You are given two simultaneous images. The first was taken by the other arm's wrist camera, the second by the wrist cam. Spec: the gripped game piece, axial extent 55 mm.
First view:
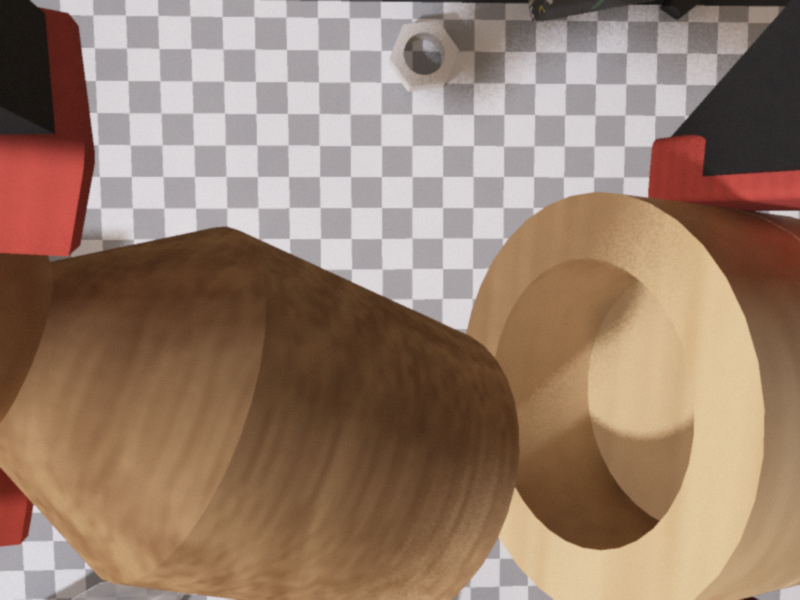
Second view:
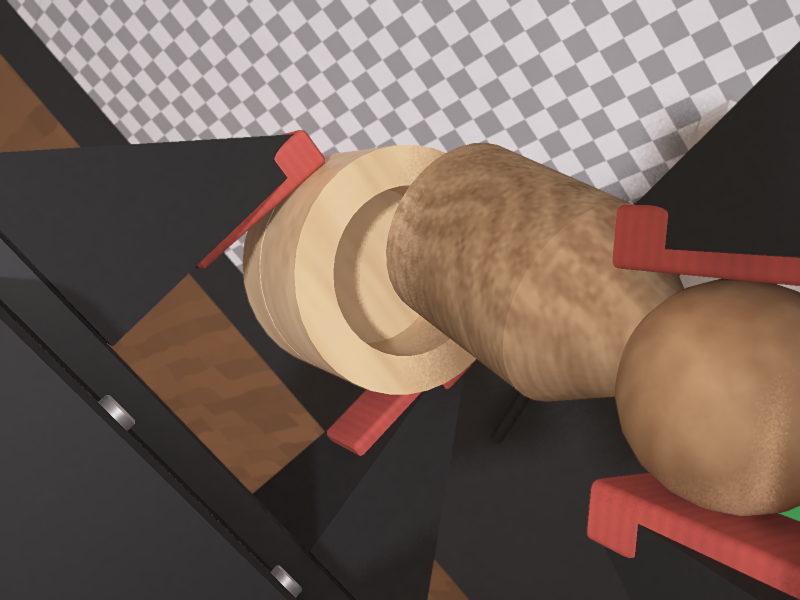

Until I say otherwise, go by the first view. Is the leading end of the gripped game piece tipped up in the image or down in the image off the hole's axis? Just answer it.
Down
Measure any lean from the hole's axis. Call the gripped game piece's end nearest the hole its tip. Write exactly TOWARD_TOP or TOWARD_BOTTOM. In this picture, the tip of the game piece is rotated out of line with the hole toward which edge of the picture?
TOWARD_BOTTOM
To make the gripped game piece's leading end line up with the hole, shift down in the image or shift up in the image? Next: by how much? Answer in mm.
4.8 mm up
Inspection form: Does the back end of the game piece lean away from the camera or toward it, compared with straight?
The back end leans 13° toward the camera.
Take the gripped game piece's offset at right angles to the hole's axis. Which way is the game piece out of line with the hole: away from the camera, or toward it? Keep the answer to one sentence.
It is out of line away from the camera.
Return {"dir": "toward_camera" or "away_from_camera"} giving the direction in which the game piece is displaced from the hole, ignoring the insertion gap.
{"dir": "away_from_camera"}
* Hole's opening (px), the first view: [577, 401]
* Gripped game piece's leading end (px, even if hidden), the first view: [410, 466]
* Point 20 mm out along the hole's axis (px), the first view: [388, 409]
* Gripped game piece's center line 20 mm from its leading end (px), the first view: [210, 407]
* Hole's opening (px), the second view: [411, 271]
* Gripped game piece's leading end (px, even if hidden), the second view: [461, 231]
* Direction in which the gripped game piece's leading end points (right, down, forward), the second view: [-0.55, -0.42, 0.72]
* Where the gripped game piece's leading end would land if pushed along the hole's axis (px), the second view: [405, 228]
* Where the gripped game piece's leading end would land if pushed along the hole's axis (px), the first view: [548, 454]
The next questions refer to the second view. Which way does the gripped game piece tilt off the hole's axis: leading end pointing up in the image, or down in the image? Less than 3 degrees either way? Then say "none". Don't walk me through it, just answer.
Up
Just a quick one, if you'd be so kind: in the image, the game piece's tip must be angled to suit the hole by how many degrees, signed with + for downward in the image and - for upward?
+18°
